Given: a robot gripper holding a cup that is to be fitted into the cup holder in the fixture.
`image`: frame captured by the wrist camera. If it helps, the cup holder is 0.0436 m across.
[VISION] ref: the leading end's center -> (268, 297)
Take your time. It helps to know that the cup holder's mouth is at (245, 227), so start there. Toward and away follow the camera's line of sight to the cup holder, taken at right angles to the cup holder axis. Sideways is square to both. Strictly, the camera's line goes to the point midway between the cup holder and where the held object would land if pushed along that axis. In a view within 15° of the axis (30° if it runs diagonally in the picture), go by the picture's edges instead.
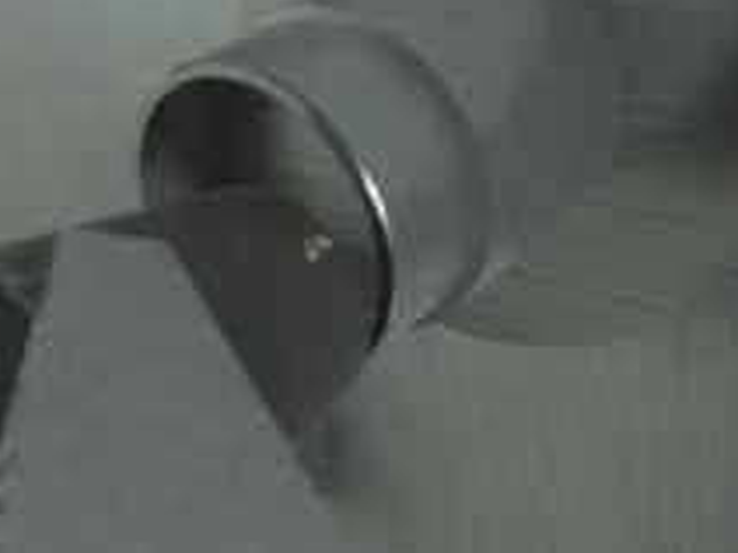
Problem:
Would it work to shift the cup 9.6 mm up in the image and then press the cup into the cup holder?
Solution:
Not yet. Swing the cup's rear end 3° down in the image and 5° away from the camera, pivoting on its leading end. Then make that move, and push it straight in.
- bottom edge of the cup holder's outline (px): (334, 360)
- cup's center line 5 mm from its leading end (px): (243, 311)
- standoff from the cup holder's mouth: 4.5 mm
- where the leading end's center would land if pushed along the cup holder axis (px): (290, 281)
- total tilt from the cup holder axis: 6°
